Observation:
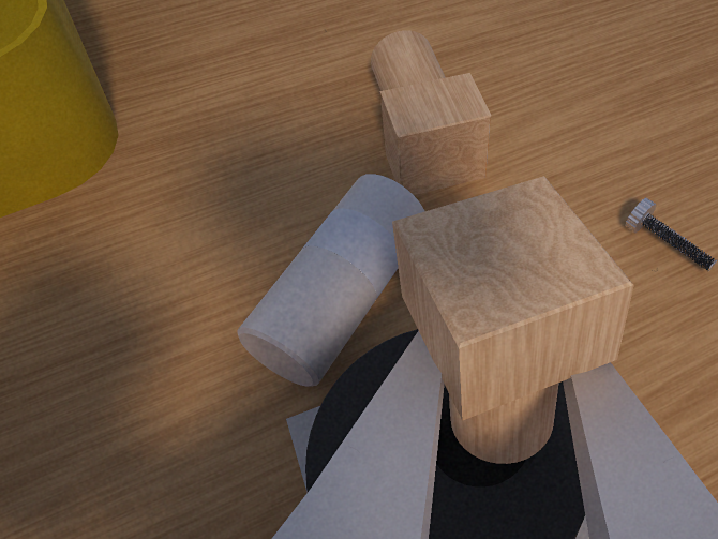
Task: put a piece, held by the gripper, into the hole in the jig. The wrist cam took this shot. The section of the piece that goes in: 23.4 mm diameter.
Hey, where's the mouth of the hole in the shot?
[479, 432]
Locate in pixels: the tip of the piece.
[502, 415]
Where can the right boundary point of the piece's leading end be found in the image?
[553, 419]
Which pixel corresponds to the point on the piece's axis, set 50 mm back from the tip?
[506, 262]
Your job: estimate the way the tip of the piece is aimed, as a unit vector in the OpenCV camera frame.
[0.02, 0.72, 0.70]
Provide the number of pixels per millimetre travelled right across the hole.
4.2
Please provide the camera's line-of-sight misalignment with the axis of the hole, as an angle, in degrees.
23°
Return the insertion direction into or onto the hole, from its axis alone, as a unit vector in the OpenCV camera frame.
[0.00, 0.63, 0.78]
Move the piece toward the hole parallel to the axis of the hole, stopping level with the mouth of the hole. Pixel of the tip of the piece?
[500, 432]
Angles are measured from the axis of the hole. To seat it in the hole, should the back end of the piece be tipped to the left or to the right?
right
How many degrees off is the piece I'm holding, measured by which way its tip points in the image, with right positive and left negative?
2°
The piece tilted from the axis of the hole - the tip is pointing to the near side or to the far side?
near side
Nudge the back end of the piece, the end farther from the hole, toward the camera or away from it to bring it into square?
Toward the camera
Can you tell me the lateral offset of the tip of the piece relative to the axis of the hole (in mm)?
4.9 mm
